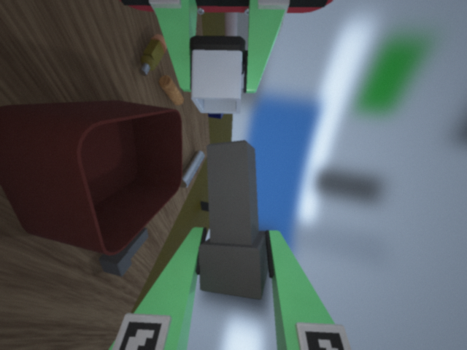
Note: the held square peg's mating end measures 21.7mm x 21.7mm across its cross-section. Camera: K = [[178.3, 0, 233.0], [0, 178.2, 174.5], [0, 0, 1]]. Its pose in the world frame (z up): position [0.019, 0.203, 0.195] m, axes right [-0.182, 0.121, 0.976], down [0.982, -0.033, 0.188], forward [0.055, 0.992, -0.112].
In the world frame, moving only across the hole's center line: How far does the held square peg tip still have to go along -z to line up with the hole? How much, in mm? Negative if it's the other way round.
11.0

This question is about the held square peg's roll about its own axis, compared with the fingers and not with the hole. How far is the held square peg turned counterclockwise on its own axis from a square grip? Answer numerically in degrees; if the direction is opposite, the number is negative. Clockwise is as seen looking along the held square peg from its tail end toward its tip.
16

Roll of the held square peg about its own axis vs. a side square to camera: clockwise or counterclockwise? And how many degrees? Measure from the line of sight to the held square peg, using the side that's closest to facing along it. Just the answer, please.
Counterclockwise, 17°

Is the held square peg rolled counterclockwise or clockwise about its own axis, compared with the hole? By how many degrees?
Counterclockwise, 16°

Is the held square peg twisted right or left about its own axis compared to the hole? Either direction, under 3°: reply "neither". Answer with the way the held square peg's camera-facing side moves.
Left

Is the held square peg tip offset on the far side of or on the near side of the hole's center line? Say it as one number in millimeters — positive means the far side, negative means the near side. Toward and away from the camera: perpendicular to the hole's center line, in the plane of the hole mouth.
-12.4

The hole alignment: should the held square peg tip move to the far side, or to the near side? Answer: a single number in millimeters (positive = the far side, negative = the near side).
12.4

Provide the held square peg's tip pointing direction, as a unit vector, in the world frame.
[-0.97, 0.06, -0.23]

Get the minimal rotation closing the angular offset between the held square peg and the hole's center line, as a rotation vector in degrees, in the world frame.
[-1, 5, 4]

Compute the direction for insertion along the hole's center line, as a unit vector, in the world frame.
[-0.99, 0.00, -0.15]

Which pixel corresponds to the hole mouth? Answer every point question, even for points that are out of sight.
(218, 106)

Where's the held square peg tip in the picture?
(232, 145)

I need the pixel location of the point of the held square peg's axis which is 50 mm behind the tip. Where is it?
(236, 234)

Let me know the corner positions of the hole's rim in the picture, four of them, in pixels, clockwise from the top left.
(196, 99), (235, 100), (235, 112), (204, 111)

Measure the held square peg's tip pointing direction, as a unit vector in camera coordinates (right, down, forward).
[-0.04, -1.00, 0.04]

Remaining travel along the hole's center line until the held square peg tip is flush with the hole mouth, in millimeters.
25.4 mm

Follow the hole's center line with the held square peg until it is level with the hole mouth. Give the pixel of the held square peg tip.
(233, 99)
